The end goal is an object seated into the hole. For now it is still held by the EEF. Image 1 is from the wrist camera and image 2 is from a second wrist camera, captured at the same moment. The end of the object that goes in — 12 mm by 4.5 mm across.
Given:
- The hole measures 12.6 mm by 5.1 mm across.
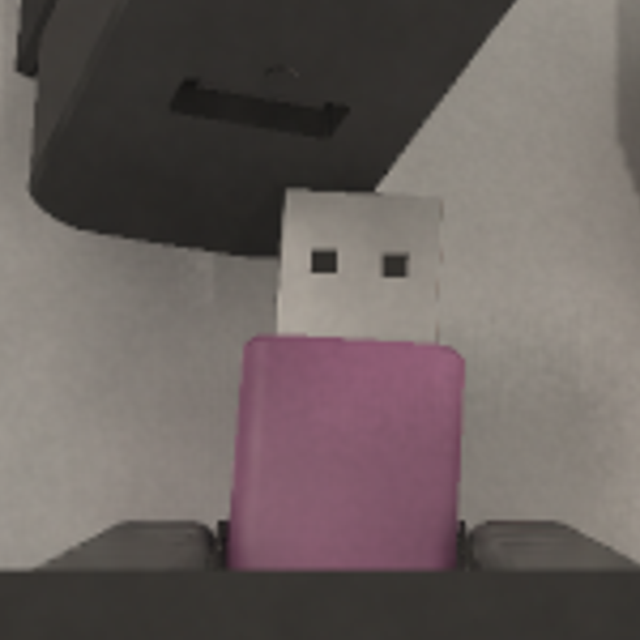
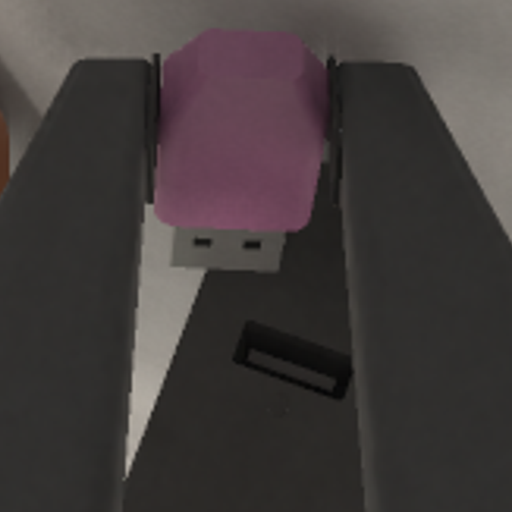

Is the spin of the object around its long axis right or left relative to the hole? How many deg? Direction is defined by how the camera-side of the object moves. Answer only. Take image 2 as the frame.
right, 19.2°

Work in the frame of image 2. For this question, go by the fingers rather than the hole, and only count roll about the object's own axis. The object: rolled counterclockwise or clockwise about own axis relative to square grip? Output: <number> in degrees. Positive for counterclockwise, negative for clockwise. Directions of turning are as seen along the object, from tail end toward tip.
0.3

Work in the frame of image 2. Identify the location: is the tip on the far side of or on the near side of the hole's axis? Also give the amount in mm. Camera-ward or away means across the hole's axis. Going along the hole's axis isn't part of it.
far side, 11.0 mm

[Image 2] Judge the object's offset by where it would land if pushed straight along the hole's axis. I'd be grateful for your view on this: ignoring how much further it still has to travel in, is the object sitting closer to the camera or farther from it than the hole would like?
farther

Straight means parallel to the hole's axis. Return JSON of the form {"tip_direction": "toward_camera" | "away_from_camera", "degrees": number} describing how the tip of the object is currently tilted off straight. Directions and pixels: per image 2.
{"tip_direction": "toward_camera", "degrees": 10.2}

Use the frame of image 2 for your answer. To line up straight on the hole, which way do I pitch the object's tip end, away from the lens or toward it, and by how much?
Away from the lens, 10.2°

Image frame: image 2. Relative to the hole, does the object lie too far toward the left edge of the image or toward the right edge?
It lies too far toward the left edge.

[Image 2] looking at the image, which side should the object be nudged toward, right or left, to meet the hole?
right

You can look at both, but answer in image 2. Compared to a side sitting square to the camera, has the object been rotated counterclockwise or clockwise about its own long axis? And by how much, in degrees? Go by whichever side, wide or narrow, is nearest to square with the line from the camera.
counterclockwise, 6.5°

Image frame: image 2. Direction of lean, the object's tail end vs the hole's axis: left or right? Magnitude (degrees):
right, 3.0°

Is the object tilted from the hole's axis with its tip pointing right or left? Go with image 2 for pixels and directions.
left
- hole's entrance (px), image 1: (258, 109)
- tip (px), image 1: (364, 200)
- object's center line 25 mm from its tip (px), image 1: (343, 529)
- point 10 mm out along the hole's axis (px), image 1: (256, 231)
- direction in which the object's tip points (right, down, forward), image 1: [0.06, -0.92, 0.38]
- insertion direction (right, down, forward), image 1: [0.00, -0.85, 0.53]
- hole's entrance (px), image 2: (294, 360)
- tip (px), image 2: (223, 252)
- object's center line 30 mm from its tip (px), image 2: (245, 94)
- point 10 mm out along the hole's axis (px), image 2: (298, 330)
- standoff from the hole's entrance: 1.2 mm
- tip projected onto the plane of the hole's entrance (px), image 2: (223, 256)
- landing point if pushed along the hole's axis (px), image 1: (363, 186)
